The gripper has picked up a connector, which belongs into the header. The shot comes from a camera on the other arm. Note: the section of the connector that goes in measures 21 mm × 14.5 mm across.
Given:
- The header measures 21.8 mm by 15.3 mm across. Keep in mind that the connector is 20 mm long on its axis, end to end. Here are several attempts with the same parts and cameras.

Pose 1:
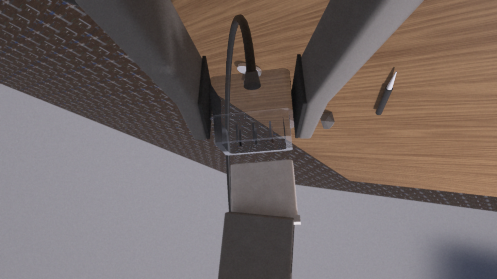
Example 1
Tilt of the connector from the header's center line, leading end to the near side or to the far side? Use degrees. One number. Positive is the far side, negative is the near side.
+2

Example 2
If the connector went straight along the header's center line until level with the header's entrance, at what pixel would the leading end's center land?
(261, 146)

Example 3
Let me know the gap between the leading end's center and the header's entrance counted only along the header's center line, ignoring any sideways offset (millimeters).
7.5

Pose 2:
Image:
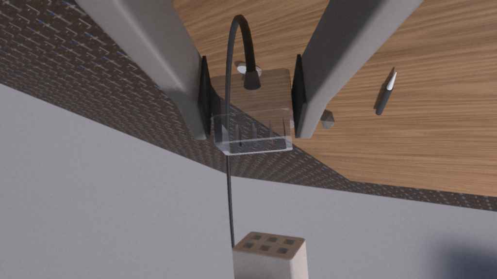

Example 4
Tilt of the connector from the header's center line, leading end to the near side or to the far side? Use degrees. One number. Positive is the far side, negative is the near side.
-24

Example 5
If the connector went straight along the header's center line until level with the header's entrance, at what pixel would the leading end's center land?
(262, 145)

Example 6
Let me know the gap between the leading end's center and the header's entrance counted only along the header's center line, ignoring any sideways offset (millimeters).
33.3

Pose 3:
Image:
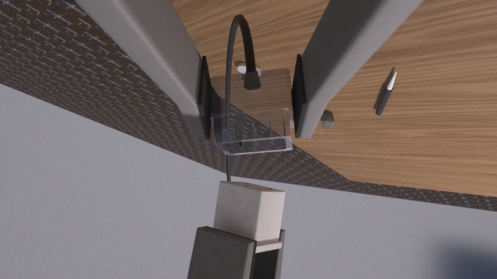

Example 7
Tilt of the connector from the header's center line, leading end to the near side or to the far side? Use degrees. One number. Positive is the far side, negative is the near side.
-13

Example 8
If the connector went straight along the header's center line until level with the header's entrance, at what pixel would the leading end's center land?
(250, 150)

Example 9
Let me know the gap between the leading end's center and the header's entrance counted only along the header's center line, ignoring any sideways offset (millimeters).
13.4

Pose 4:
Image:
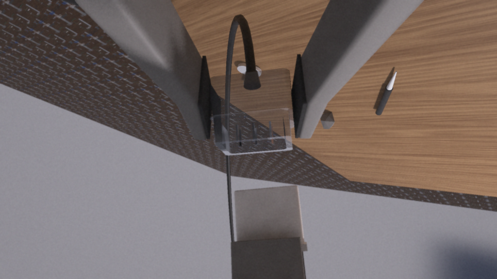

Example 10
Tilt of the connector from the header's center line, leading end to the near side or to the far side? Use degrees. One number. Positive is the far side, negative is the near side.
0

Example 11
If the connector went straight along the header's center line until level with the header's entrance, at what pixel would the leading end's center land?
(264, 146)

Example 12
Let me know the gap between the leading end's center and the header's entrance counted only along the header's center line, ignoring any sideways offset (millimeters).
15.9

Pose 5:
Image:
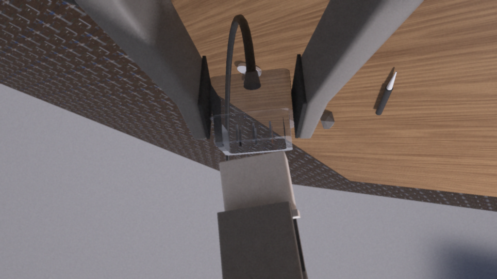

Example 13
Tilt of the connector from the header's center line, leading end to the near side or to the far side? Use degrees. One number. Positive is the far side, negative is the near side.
+1

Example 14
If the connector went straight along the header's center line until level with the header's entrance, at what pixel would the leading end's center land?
(253, 141)

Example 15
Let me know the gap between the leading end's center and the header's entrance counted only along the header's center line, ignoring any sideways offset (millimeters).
6.8
